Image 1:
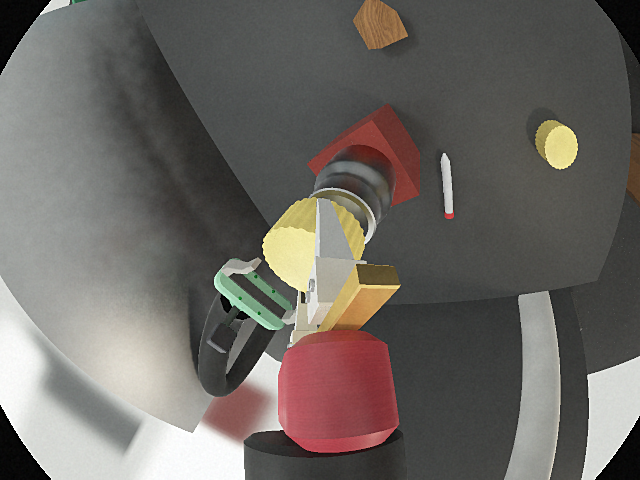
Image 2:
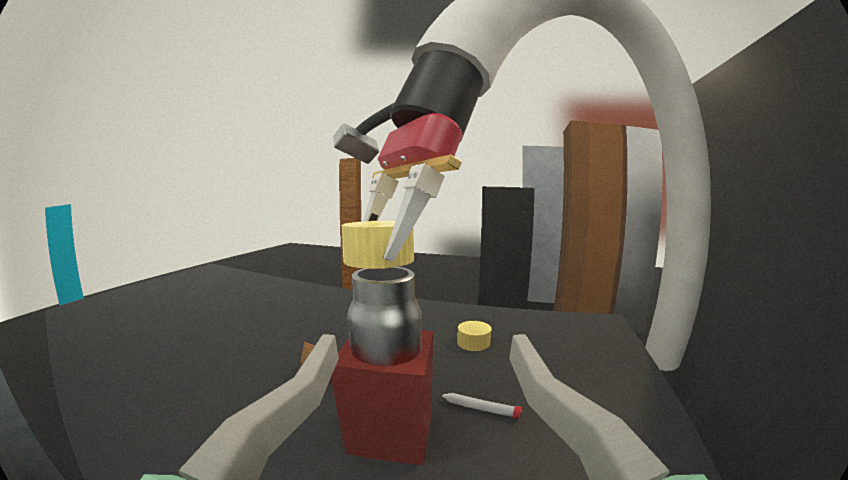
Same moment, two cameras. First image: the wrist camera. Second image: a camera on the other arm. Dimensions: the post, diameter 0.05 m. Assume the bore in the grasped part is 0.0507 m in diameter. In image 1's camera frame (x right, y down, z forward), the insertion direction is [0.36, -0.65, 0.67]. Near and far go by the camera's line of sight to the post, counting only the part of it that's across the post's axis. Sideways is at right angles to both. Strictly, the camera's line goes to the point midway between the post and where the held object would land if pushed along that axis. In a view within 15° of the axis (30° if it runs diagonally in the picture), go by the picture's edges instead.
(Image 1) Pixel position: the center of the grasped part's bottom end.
(323, 234)

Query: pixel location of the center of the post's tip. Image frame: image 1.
(337, 222)

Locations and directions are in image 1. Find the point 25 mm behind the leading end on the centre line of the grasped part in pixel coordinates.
(306, 262)

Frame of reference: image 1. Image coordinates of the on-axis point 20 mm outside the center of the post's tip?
(327, 242)

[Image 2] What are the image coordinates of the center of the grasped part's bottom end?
(378, 260)

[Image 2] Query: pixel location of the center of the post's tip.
(383, 273)

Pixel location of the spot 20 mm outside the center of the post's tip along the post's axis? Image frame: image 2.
(382, 248)

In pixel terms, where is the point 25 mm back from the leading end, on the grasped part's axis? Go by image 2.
(377, 227)

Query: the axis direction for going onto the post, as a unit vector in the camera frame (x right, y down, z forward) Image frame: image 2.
[-0.01, 0.99, 0.16]

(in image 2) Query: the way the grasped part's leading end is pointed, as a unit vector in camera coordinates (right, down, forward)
[0.01, 0.99, 0.14]

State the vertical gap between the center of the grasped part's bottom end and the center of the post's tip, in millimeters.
12.0 mm

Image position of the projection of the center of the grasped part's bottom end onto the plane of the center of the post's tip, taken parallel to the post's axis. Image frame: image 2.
(379, 275)

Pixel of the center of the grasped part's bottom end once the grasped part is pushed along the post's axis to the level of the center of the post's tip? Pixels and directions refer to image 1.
(329, 223)

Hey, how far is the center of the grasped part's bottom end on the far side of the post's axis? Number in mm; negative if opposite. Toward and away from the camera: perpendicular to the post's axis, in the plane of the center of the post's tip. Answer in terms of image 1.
4.6

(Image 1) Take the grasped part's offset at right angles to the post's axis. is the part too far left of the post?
yes

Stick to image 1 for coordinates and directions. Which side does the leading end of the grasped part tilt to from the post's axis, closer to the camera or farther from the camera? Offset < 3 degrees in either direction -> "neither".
neither

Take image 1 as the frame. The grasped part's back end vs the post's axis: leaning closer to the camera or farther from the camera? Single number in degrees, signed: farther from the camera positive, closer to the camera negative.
-1
